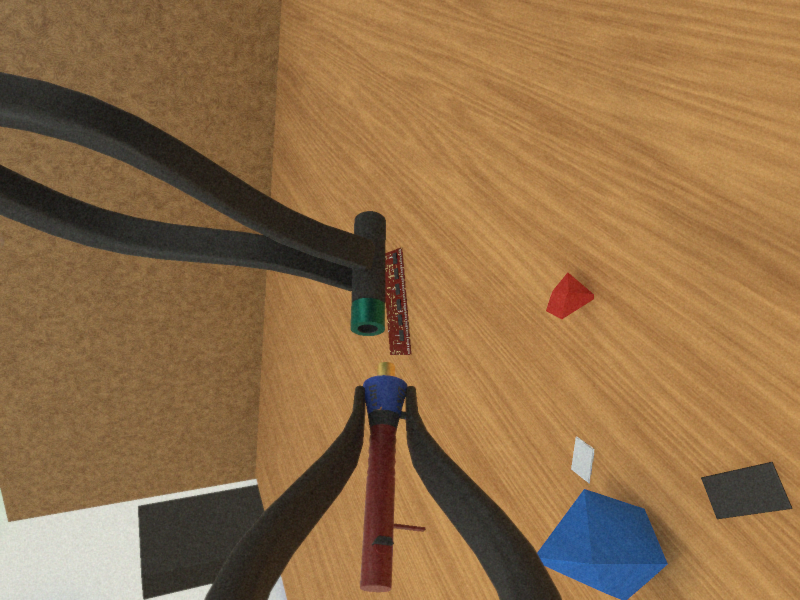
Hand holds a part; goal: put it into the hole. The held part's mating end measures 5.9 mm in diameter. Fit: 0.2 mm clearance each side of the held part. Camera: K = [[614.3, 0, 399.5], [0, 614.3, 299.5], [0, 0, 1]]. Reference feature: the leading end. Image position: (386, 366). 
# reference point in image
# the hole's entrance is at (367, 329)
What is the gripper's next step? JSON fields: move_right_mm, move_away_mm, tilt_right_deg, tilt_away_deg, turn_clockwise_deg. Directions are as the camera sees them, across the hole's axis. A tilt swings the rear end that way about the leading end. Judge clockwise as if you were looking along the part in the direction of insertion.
{"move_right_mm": -6.2, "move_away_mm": -8.3, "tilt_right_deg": 2, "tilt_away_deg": 9, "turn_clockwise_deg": 0}
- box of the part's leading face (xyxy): [377, 361, 395, 370]
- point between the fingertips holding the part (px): (385, 400)
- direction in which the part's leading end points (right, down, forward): [0.03, -0.80, 0.59]
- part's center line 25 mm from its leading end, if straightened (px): (385, 442)
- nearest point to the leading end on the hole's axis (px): (367, 356)
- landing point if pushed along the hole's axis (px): (386, 339)
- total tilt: 9°
